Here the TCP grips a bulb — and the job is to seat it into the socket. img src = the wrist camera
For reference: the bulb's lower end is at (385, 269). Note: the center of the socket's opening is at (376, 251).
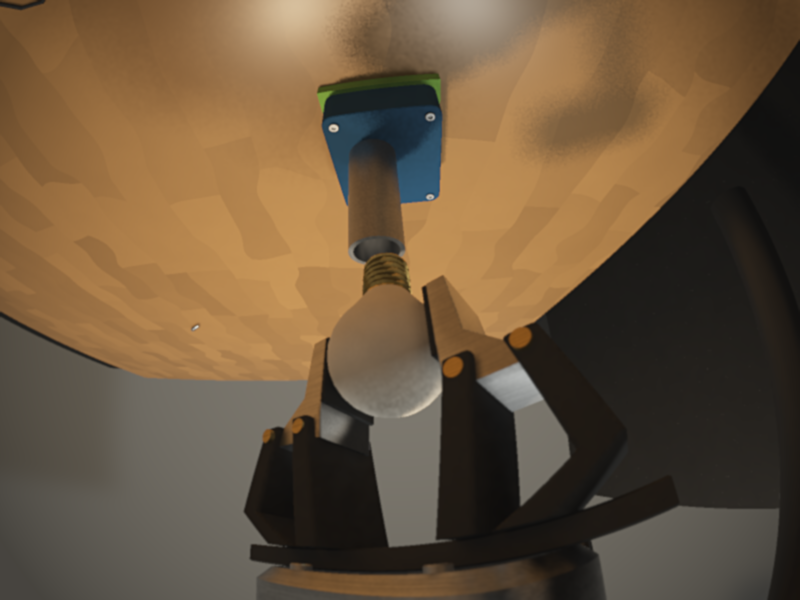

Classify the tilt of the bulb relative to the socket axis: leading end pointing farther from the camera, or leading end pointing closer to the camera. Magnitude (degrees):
21° farther
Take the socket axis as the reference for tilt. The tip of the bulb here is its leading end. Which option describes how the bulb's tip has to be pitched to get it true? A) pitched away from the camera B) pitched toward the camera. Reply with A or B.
B
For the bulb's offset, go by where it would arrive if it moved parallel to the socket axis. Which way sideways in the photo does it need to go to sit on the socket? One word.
left
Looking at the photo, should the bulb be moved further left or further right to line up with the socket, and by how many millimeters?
Further left, 3.0 mm
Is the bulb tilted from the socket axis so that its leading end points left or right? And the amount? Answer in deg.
1° right
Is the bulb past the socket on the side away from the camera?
No
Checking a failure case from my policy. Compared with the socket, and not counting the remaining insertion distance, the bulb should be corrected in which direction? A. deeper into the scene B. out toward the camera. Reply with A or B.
A
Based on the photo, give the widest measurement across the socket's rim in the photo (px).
47
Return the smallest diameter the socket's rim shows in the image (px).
24
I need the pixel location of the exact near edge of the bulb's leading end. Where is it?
(385, 252)
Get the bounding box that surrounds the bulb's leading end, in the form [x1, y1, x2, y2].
[365, 252, 406, 284]
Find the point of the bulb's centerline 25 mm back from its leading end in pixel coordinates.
(388, 321)
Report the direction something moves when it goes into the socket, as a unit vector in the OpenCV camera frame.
[-0.08, -0.92, 0.39]
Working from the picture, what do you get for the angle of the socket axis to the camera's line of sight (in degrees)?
59
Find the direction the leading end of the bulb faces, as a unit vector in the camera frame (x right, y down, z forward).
[-0.06, -0.72, 0.69]
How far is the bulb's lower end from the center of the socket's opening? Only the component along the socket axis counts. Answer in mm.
9.6 mm
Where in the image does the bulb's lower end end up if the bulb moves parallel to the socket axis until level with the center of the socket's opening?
(384, 247)
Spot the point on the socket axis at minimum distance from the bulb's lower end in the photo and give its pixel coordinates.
(378, 273)
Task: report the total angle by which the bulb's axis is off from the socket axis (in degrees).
21
